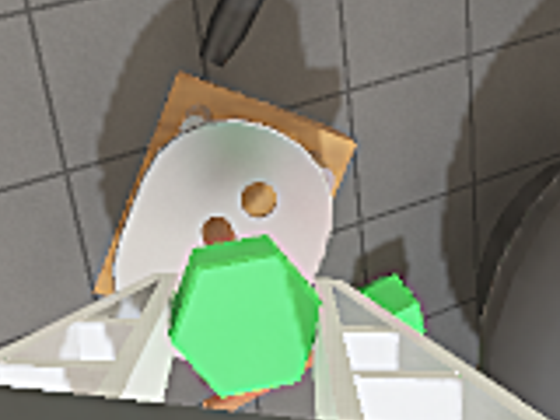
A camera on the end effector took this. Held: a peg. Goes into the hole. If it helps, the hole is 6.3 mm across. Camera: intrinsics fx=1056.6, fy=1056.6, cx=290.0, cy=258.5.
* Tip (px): [216, 231]
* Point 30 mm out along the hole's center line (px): [264, 237]
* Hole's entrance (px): [258, 200]

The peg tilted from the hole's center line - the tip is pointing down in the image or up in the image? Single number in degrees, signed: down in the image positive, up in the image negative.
1
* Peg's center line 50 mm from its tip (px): [248, 323]

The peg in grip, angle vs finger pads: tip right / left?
Left
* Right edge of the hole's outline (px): [276, 199]

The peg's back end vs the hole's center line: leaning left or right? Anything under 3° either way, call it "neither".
Right

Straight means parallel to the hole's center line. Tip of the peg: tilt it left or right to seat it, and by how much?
Right by 5°
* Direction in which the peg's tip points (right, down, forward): [-0.13, -0.22, 0.97]

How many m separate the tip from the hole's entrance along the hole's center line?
Can't tell exactly from nearly end-on: roughly 0.0110 to 0.0300 m. A look from the side would settle it.
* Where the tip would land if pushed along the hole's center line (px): [218, 203]
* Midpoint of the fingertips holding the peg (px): [246, 300]
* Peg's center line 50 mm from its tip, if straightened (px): [210, 329]
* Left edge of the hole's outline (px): [240, 200]
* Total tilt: 5°
